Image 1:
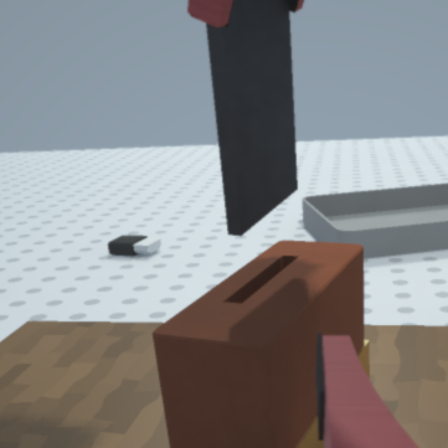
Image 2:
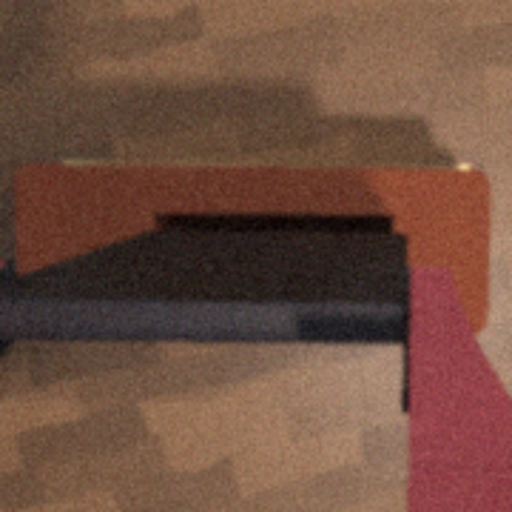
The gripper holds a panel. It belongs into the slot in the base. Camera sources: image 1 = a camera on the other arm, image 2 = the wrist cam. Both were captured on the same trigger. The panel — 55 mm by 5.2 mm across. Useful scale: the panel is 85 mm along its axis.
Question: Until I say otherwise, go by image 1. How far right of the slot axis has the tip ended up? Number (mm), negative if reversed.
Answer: 2
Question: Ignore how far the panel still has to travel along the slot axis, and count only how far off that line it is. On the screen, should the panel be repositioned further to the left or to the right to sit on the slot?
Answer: It should be repositioned further to the left.
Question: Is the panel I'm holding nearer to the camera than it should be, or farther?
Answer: It's farther than it should be.
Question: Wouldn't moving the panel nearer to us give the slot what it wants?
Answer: Yes
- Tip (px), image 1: (265, 210)
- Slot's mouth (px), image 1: (264, 277)
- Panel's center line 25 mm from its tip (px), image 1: (260, 141)
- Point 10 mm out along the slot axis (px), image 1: (262, 251)
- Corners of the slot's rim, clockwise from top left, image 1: (222, 301), (282, 255), (299, 256), (241, 303)
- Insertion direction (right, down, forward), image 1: [0.04, 0.90, 0.42]
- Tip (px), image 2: (279, 243)
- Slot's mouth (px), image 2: (275, 228)
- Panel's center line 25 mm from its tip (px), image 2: (259, 258)
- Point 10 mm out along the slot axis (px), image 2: (272, 231)
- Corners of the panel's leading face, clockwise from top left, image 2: (149, 230), (408, 233), (407, 257), (150, 254)
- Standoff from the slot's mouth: 25 mm
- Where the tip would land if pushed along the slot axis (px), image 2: (285, 235)
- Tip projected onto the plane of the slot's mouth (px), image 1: (270, 275)
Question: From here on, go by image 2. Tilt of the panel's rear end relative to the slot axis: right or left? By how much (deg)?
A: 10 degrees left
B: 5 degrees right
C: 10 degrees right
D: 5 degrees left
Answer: D
